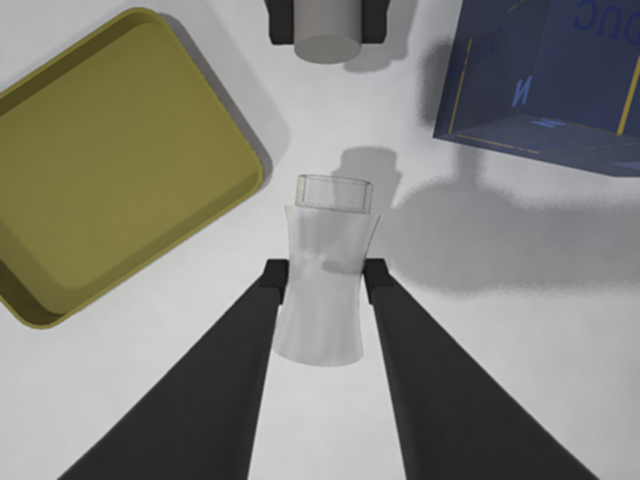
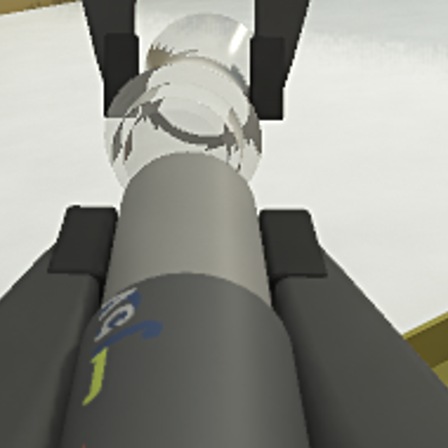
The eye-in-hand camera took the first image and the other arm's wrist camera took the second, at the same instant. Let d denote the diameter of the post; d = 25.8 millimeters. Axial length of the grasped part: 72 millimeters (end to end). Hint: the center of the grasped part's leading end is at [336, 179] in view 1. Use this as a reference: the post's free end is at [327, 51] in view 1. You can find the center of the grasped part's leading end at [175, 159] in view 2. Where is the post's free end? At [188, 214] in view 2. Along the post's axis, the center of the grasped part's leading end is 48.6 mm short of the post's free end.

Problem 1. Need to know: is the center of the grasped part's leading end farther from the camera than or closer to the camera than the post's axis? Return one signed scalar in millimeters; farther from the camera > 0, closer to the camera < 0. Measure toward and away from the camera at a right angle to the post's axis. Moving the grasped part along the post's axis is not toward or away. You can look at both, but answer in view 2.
9

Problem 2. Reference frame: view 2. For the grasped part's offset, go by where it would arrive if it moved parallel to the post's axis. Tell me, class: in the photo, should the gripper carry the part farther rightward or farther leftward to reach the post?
It should carry it farther rightward.

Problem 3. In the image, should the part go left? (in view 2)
No

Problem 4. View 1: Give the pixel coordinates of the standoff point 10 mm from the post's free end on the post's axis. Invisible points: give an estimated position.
[327, 77]

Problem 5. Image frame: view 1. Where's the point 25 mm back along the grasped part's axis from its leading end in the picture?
[329, 238]

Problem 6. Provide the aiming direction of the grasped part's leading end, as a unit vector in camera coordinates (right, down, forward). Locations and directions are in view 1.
[0.12, -0.99, -0.08]

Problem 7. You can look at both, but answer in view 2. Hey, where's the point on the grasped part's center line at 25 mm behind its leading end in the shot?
[188, 124]

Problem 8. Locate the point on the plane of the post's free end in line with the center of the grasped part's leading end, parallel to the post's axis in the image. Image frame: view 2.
[170, 256]

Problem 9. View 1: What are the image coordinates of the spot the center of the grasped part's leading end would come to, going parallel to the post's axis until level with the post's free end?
[335, 60]
